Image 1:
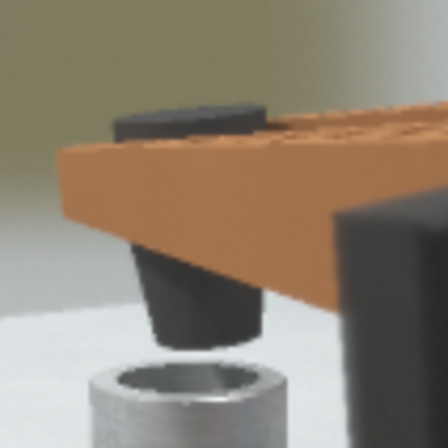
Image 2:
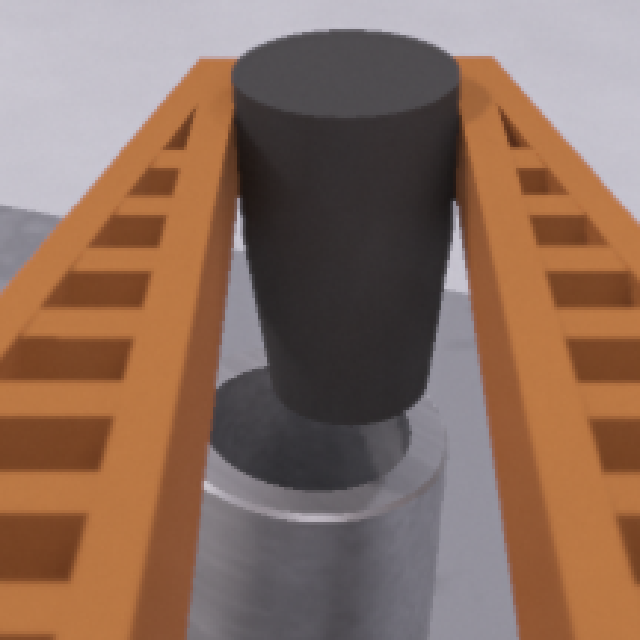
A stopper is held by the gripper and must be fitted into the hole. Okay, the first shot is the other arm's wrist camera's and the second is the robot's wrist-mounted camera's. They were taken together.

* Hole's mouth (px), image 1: [187, 377]
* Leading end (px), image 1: [208, 337]
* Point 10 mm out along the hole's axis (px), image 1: [186, 300]
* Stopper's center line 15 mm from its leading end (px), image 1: [198, 222]
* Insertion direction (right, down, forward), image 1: [0.02, 0.99, 0.13]
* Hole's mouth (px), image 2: [306, 423]
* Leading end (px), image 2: [349, 378]
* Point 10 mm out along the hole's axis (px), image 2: [316, 320]
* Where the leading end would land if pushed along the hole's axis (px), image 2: [344, 427]
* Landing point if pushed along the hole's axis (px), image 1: [208, 374]
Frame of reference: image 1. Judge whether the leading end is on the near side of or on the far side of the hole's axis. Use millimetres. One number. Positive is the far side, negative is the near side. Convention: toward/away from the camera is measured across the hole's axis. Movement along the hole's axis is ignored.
2.0
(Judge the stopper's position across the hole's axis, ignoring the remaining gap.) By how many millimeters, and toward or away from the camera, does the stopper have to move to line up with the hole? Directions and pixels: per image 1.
2.0 mm toward the camera.
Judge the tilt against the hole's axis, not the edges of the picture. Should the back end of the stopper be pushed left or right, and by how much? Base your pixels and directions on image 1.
Right, 4°
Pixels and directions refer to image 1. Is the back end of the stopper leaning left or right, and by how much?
Left, 4°
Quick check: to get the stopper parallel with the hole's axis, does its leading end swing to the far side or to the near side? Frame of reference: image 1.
Near side
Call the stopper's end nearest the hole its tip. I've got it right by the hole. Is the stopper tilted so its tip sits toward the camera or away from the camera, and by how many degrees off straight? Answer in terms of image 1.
Tip away from the camera, 3°
